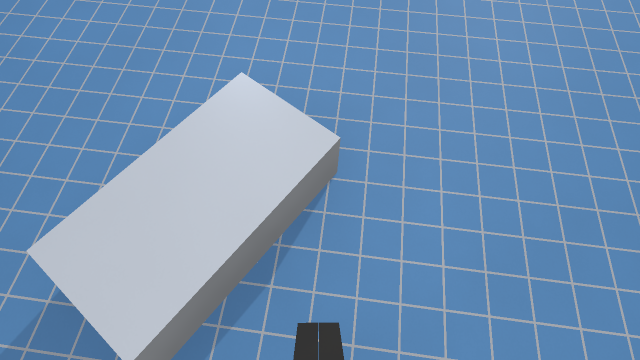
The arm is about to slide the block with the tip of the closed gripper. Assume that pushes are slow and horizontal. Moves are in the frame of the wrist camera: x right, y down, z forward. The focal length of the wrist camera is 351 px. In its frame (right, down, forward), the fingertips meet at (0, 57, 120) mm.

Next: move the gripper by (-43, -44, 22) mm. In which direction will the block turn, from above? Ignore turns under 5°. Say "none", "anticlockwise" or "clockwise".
none

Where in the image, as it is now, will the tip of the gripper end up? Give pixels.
(213, 211)
